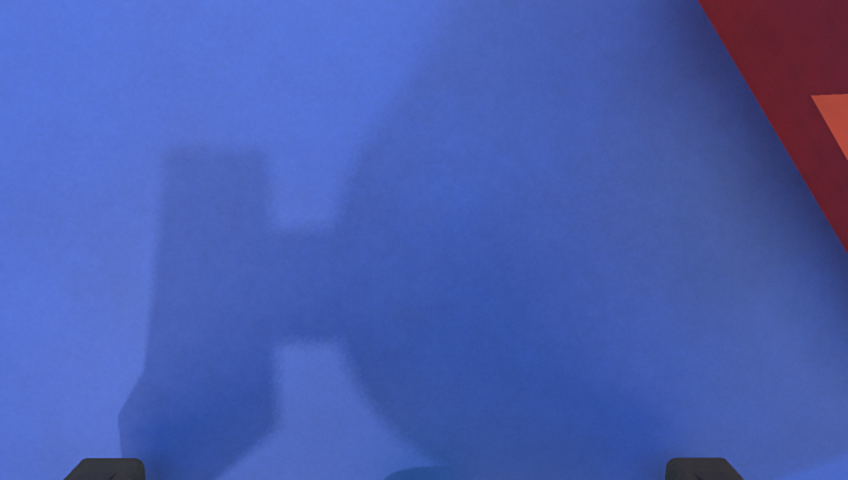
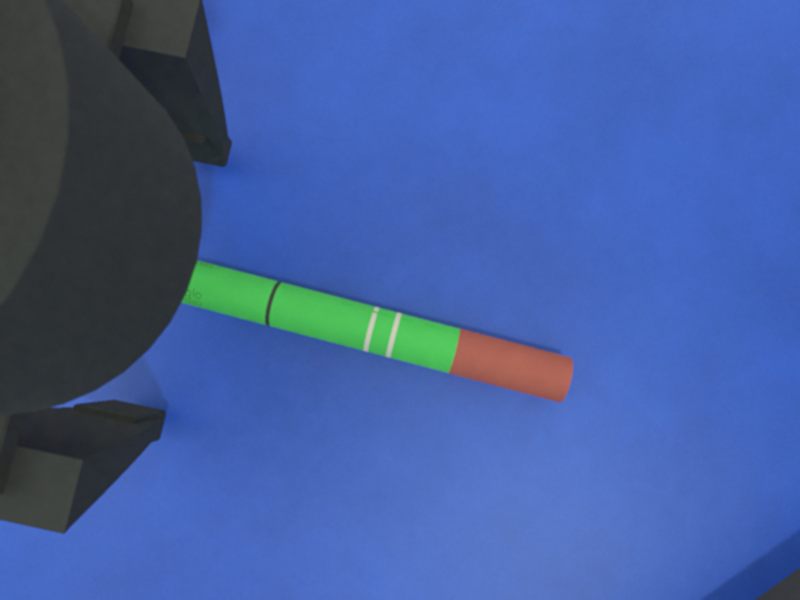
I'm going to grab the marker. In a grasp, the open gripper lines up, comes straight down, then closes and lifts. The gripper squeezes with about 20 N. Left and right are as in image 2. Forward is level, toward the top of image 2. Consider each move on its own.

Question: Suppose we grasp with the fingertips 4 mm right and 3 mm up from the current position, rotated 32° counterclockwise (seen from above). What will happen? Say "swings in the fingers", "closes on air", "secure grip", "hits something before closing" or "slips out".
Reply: slips out

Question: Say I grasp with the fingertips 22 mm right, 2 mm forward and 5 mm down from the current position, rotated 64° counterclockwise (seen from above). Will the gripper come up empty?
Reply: Yes

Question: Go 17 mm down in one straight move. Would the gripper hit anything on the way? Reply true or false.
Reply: true

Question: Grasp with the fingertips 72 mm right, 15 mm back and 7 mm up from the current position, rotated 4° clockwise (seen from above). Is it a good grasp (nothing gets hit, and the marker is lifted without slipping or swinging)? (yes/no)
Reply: no

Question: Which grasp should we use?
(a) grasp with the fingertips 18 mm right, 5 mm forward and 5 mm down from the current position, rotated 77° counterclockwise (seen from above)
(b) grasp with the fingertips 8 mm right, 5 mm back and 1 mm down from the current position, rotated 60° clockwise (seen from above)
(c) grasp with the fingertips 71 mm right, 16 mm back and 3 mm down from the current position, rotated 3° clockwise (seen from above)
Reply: (c)

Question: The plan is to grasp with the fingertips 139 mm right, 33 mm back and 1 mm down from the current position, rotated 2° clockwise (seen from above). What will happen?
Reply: It's held firmly, and lifts cleanly.

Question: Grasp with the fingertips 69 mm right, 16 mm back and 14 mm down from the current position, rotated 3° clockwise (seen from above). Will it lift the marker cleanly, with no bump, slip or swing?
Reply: No
